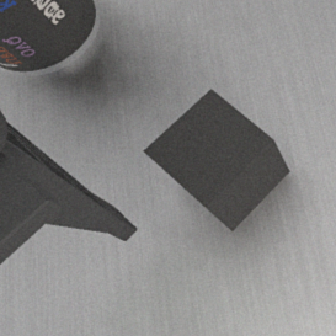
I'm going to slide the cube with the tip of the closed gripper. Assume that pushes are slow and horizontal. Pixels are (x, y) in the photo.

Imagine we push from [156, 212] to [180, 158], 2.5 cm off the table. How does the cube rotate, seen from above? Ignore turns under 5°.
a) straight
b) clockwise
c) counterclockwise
b
